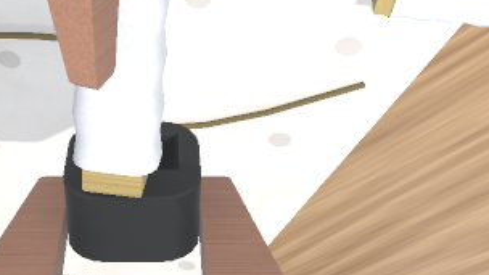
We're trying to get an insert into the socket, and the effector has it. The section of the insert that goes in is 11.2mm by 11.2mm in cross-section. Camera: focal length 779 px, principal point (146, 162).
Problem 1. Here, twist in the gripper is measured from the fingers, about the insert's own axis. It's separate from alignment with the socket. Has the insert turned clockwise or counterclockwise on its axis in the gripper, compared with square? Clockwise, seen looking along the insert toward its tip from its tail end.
counterclockwise

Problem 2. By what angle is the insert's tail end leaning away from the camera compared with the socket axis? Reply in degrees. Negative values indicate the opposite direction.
1

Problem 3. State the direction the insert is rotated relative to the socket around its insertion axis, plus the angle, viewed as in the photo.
clockwise, 9°

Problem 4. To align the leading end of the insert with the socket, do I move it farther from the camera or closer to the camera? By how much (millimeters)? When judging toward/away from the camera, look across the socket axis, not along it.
farther, 12 mm

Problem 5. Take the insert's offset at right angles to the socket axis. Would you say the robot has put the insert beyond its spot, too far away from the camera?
No

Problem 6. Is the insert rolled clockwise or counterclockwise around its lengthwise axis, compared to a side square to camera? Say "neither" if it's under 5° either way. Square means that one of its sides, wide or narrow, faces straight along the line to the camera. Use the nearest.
clockwise

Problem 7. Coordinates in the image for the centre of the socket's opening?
(144, 150)

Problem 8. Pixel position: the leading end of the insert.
(117, 178)

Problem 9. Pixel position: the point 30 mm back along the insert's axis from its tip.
(119, 33)

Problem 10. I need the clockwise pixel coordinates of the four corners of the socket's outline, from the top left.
(115, 133), (174, 133), (175, 167), (112, 167)

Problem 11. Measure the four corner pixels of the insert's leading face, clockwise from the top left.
(96, 160), (149, 167), (140, 198), (84, 191)

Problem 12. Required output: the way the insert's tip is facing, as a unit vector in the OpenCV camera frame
[-0.03, 0.84, 0.55]

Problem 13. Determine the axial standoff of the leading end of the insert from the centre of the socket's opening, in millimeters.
2 mm

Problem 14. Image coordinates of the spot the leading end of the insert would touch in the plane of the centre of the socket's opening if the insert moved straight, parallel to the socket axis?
(117, 186)
